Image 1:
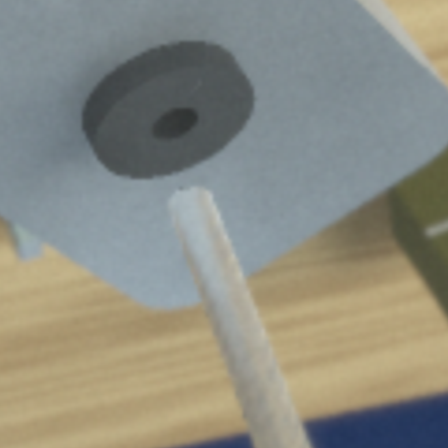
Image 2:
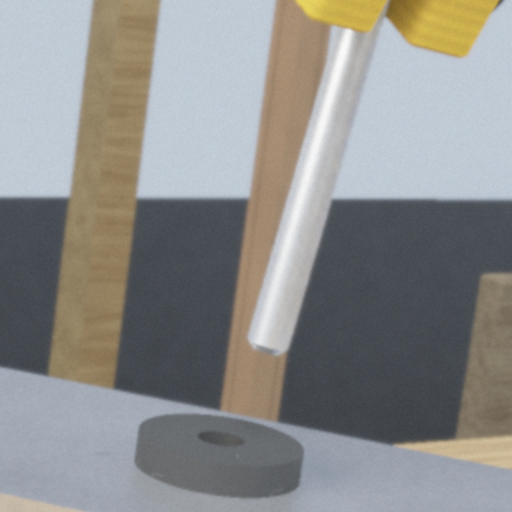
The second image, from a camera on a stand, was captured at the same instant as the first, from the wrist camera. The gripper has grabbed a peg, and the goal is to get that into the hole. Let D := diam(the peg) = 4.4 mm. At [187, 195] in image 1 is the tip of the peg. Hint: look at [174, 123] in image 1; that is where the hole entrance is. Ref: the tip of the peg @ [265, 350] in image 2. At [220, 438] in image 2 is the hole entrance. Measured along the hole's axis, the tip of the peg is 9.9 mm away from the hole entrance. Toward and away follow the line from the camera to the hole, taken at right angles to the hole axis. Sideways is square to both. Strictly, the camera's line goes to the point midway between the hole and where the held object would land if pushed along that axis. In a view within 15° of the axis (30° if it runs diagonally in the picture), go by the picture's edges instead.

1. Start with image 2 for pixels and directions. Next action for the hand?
Tilt the peg's back end 8 deg left and 4 deg towards the camera, pivoting on its tip. Move the peg 3.4 mm left and 1.1 mm towards the camera. Then push it straight in.
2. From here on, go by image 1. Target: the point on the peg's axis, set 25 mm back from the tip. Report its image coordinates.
[271, 417]
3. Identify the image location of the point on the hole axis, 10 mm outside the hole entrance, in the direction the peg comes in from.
[217, 198]
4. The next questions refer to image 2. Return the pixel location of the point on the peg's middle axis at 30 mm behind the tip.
[345, 75]
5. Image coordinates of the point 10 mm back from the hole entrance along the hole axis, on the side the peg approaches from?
[233, 347]
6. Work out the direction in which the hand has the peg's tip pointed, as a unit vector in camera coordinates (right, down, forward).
[-0.26, 0.96, 0.13]
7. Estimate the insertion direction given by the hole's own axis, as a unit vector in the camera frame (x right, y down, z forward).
[-0.11, 0.98, 0.18]
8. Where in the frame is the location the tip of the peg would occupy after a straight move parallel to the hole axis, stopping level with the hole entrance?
[253, 440]
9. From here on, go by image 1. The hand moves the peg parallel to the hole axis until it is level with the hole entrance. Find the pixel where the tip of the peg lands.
[146, 121]
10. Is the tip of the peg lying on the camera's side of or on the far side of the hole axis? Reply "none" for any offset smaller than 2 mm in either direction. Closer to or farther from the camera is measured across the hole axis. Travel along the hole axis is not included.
Camera's side
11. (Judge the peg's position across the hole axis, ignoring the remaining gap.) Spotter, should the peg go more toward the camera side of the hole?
No
